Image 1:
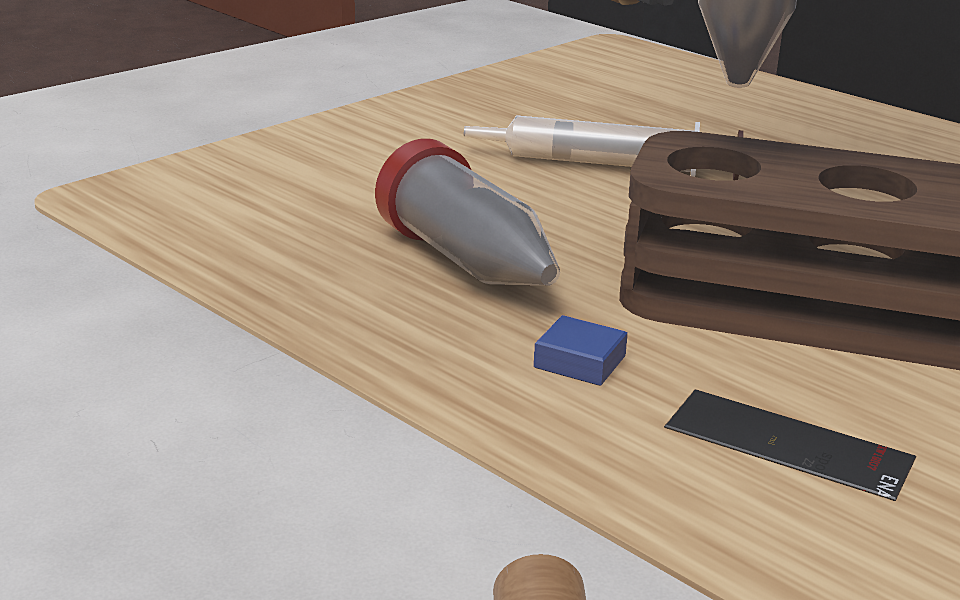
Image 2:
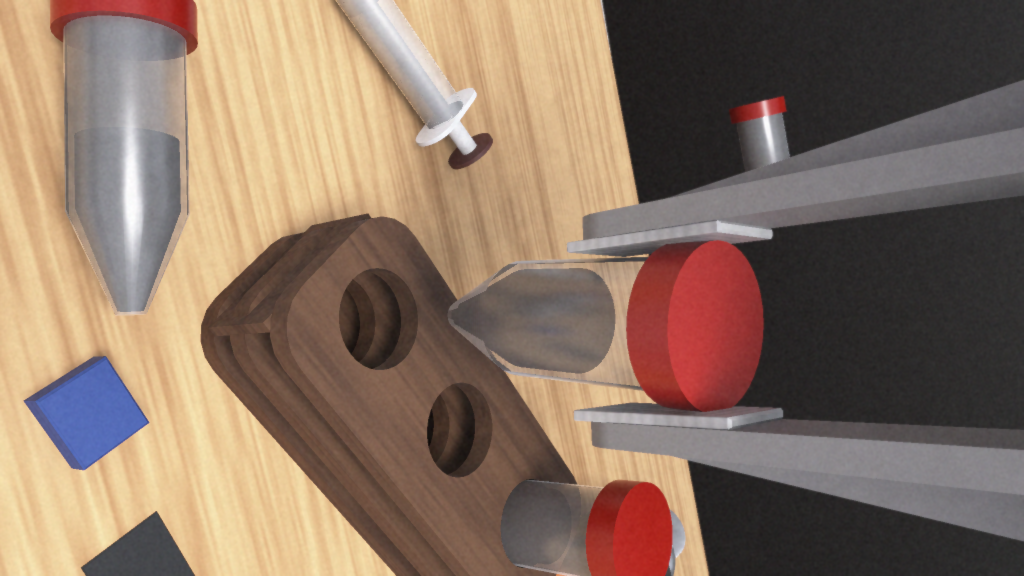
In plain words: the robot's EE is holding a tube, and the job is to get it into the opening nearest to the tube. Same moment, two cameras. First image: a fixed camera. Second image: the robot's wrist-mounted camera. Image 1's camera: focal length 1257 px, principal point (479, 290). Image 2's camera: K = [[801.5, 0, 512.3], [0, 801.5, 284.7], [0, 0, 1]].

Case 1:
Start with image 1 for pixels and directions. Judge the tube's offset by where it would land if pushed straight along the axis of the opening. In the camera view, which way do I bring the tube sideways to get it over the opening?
To the left
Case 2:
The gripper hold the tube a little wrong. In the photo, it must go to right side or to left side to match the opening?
Left side
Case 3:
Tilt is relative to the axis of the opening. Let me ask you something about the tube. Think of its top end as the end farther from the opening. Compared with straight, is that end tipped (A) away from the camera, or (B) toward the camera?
B
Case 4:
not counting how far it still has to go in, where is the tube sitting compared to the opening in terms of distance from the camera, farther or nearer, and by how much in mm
farther, 3.3 mm
